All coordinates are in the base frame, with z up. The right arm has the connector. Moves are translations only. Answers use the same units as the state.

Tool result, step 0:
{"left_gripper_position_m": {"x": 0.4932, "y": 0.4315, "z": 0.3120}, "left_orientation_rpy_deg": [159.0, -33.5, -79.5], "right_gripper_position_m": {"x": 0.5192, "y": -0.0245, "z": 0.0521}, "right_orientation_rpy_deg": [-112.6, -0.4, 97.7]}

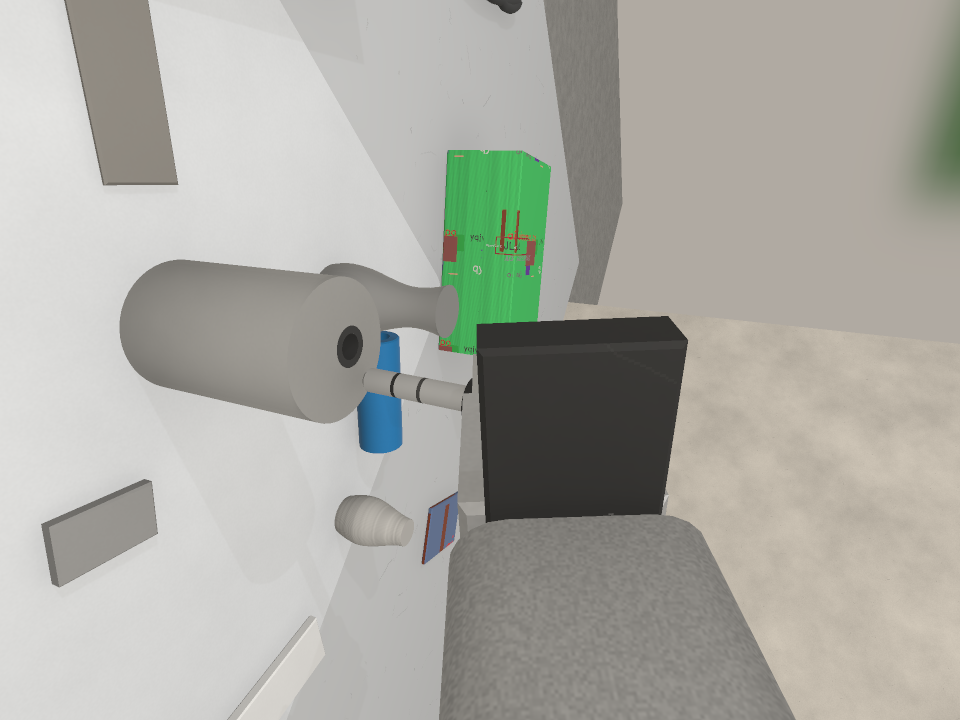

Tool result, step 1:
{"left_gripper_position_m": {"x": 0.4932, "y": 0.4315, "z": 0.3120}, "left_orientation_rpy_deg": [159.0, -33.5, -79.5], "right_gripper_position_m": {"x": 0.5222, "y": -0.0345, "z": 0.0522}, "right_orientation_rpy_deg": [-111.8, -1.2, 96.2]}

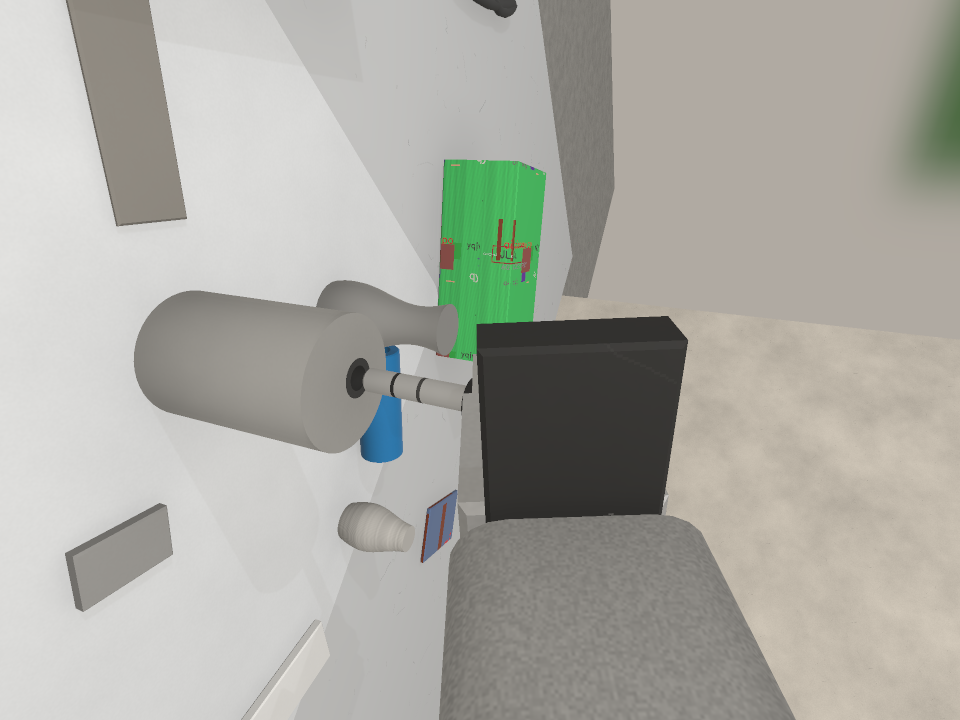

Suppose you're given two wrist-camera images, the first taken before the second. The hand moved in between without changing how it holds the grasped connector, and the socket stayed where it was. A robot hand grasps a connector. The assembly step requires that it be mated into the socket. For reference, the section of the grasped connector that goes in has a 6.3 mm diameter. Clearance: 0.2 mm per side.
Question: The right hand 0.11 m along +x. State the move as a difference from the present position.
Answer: {"x": 0.1100, "y": 0.0000, "z": 0.0000}

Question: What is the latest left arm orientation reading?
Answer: [159.0, -33.5, -79.5]
